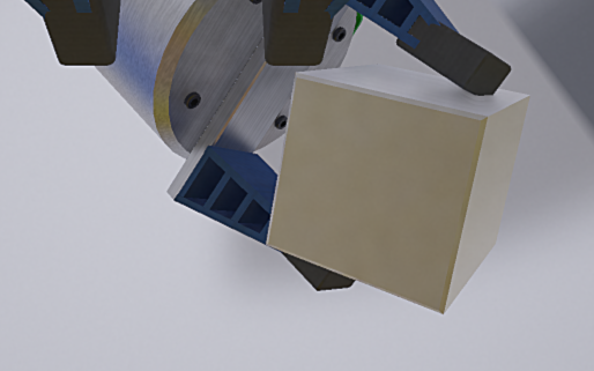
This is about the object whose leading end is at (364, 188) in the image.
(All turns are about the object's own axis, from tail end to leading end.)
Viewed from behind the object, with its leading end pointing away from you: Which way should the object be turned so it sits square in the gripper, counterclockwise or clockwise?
counterclockwise

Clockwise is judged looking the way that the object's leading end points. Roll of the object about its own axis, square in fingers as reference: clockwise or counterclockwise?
clockwise

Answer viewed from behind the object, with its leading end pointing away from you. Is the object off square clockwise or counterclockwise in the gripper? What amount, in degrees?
clockwise, 22 degrees

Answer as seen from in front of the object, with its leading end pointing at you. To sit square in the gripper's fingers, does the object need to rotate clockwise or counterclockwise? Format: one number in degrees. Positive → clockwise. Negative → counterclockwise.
22
